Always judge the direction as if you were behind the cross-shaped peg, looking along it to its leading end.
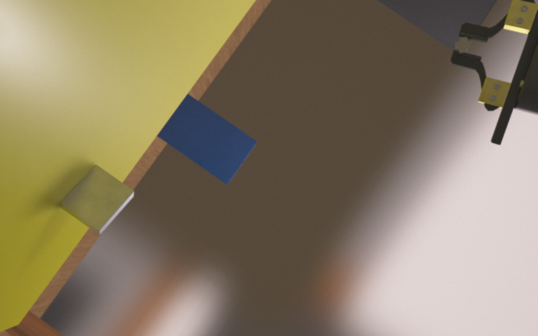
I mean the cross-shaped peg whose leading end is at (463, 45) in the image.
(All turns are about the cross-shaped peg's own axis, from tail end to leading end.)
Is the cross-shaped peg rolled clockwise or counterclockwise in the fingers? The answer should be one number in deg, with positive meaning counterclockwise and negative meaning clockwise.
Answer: -17

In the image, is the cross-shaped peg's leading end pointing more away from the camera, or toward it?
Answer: Toward
